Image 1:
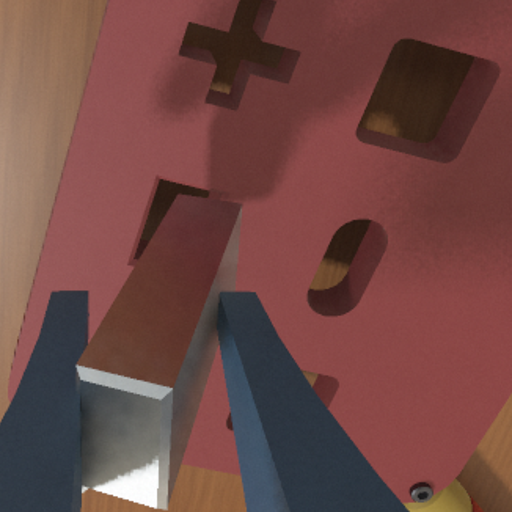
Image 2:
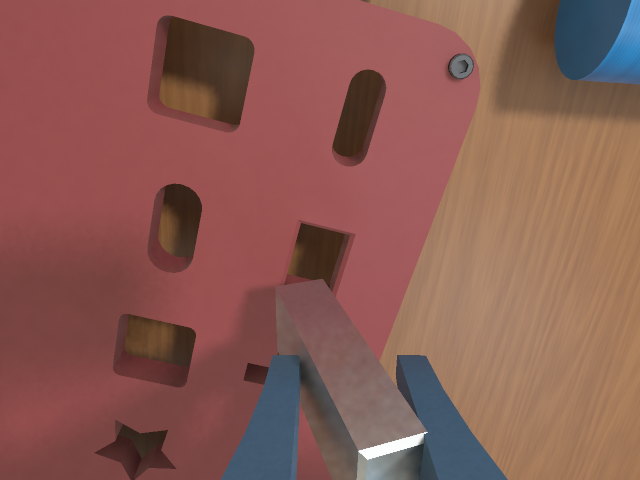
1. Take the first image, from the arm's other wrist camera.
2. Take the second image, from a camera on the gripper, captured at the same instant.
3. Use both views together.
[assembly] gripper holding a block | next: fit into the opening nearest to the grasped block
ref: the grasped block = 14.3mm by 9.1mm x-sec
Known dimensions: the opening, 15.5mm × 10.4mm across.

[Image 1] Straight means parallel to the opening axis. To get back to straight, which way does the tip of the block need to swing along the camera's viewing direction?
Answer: Toward the camera
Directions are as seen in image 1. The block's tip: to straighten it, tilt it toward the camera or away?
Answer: Toward, by 7°.
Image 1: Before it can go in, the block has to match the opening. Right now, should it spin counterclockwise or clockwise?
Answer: clockwise
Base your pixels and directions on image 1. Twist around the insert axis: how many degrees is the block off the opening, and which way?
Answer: 15°, counterclockwise
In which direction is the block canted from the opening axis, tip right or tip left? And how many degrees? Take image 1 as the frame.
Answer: 18 deg right
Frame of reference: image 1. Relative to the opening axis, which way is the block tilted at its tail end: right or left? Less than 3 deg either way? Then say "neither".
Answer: Left
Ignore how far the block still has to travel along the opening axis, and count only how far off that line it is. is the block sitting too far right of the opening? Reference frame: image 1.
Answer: yes
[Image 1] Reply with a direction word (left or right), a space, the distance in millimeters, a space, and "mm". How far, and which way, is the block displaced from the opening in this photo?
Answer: right 4 mm
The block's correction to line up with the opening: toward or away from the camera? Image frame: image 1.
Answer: Away
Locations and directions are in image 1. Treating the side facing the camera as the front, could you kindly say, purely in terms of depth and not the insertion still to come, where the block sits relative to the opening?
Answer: In front of it
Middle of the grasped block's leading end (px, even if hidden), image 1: (208, 240)
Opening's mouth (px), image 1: (177, 229)
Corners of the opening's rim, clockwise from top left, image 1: (160, 181), (223, 196), (193, 275), (133, 261)
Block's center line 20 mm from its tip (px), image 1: (174, 319)
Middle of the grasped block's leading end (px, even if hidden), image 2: (298, 312)
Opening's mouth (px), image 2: (315, 264)
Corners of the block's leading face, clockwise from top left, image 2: (278, 287), (317, 281), (316, 335), (280, 343)
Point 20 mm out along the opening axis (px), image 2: (315, 315)
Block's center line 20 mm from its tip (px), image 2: (334, 380)
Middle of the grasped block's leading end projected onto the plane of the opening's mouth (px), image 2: (300, 284)
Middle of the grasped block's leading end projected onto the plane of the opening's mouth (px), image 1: (199, 203)
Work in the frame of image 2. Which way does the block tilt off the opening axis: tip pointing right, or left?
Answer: Left
